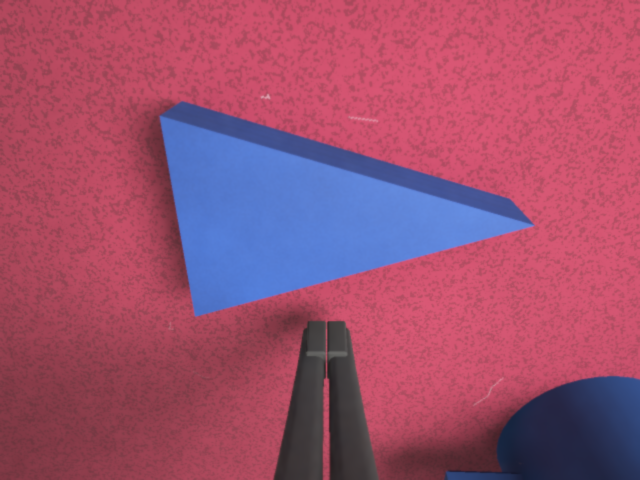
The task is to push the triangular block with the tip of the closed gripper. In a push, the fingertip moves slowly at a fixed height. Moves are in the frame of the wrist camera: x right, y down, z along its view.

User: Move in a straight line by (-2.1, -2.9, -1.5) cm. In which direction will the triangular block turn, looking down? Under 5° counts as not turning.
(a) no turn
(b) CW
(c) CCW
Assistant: b
